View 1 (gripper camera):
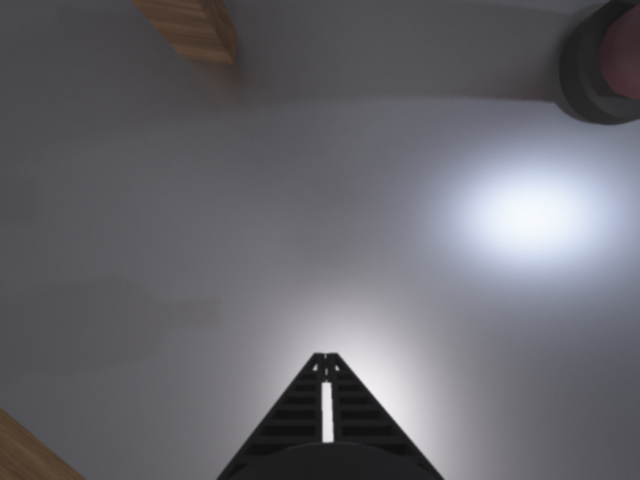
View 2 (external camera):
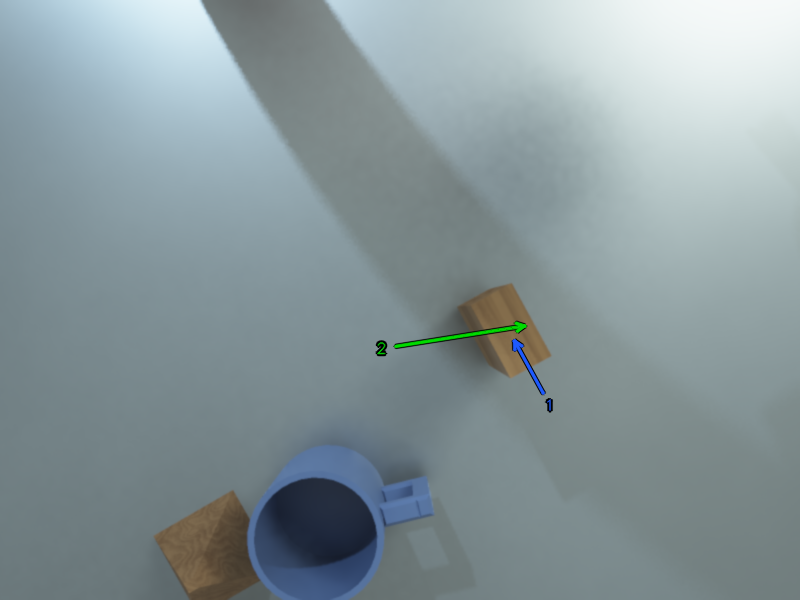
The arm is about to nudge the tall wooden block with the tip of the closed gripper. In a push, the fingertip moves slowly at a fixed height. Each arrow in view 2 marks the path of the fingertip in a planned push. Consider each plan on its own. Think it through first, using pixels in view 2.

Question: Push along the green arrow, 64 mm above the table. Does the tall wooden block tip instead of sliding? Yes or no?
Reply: Center of mass: (499, 328)
Path: (395, 346) to (524, 325)
The push is 64 mm up, and the edge of the base is 14 mm past the center of mass.
Tipping takes table friction over about 0.2, and most tables have more.
Answer: Yes

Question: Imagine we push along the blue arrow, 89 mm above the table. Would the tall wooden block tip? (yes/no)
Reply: Center of mass: (499, 328)
Path: (543, 393) to (514, 340)
The push is 89 mm up, and the edge of the base is 21 mm past the center of mass.
Tipping takes table friction over about 0.2, and most tables have more.
Answer: yes
